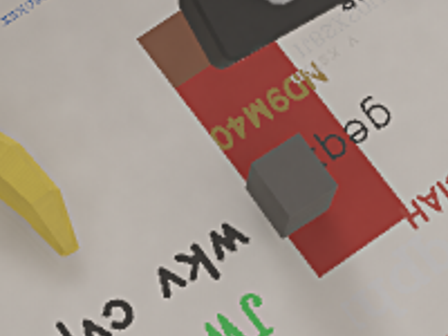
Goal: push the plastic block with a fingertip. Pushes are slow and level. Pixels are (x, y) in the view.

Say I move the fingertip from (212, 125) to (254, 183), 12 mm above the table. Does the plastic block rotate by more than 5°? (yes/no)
yes
